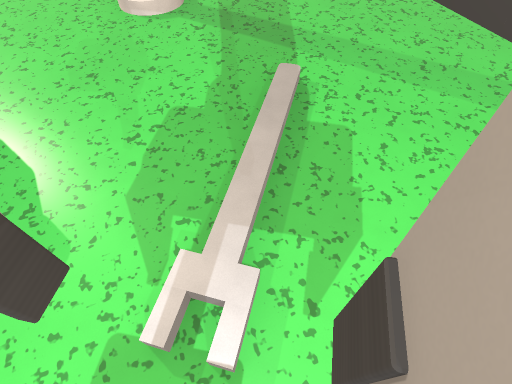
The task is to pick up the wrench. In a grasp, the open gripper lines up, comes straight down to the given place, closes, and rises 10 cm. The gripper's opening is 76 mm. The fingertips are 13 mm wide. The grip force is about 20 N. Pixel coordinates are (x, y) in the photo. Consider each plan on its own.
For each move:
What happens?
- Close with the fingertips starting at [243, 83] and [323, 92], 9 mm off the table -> It swings in the fingers, since they grip too far from its center of mass.
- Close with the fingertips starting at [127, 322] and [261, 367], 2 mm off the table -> It swings in the fingers, since they grip too far from its center of mass.
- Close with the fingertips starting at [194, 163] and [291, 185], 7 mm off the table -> It's held firmly, and lifts cleanly.
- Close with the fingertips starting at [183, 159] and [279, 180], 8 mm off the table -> It's held firmly, and lifts cleanly.
